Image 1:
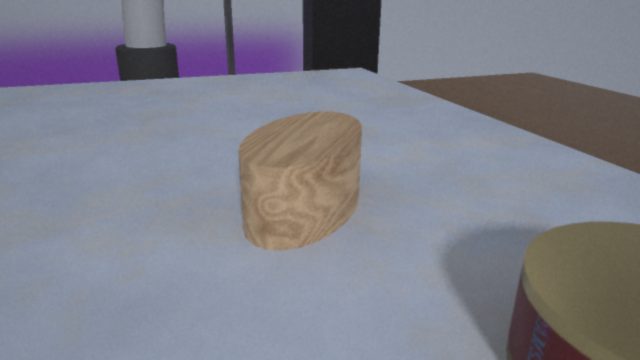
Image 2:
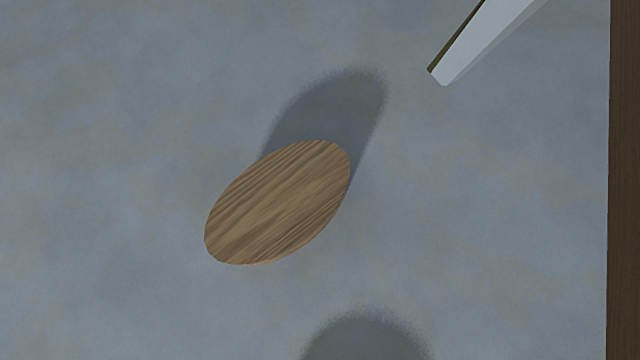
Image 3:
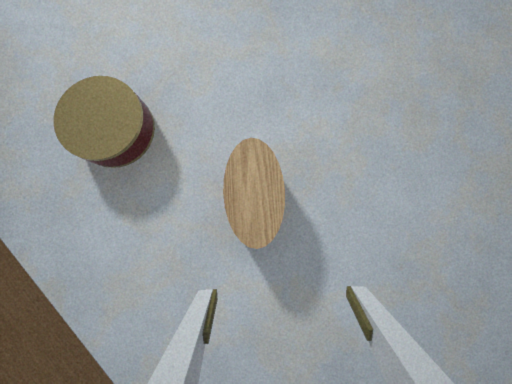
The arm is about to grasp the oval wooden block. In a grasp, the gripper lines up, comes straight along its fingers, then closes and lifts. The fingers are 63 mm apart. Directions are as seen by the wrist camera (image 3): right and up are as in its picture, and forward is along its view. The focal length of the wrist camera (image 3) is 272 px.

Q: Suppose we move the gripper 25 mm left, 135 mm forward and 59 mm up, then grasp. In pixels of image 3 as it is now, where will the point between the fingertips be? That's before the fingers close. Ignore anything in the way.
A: (243, 181)

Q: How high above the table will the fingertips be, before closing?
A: 19 mm

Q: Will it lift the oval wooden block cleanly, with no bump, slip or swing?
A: No
